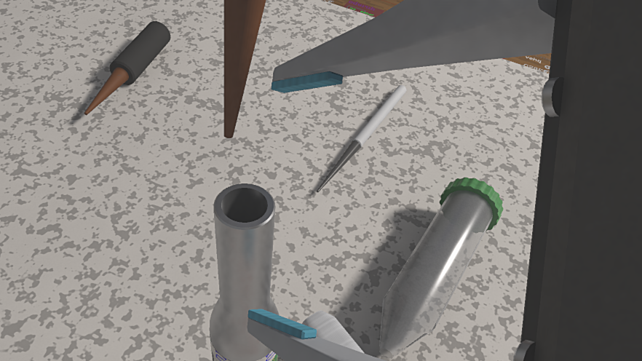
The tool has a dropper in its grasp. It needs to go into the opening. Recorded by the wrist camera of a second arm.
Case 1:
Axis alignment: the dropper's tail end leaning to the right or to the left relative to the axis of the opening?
right

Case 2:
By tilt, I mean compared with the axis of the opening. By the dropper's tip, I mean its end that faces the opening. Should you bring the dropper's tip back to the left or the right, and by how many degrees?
The right, 7.1°

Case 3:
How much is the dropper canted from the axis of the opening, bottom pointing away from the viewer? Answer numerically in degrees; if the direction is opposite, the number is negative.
-8.3

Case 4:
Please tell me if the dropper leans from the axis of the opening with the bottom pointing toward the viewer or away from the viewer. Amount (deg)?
8.3° toward

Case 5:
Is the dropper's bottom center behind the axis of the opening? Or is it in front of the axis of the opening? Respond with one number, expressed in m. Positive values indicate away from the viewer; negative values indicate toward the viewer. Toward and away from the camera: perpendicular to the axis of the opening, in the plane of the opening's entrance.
-0.004

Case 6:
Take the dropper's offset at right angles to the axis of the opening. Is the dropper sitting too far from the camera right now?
No
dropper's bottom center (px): (228, 135)
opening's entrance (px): (244, 204)
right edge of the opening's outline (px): (267, 204)
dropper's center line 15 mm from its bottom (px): (236, 68)
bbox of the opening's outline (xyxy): [221, 187, 267, 222]

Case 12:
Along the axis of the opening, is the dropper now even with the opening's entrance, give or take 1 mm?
no
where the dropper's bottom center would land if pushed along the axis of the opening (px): (231, 218)
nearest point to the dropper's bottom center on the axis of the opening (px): (244, 122)
